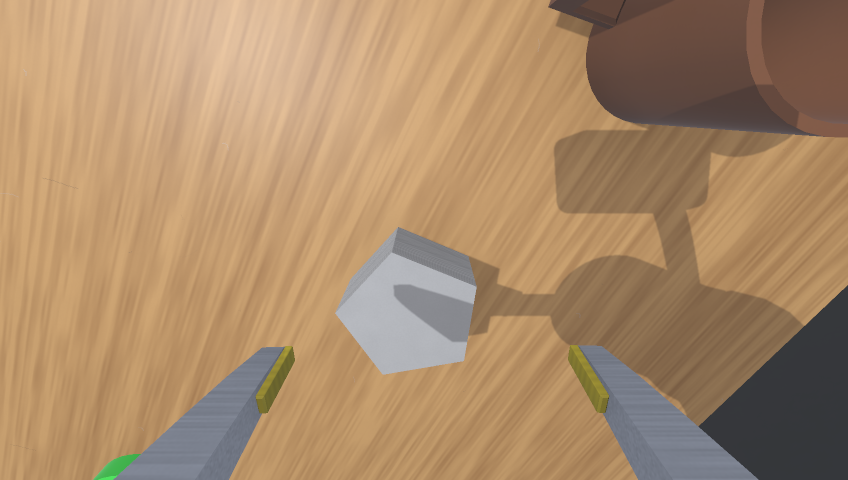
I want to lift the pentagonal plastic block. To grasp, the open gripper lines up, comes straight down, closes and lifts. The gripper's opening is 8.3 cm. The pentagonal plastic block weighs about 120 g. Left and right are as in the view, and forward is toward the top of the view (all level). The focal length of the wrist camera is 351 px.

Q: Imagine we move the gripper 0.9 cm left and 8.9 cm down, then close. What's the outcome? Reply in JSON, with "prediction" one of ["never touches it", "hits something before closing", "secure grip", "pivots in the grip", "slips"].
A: {"prediction": "slips"}

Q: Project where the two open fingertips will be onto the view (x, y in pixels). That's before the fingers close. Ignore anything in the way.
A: (335, 246) and (489, 244)
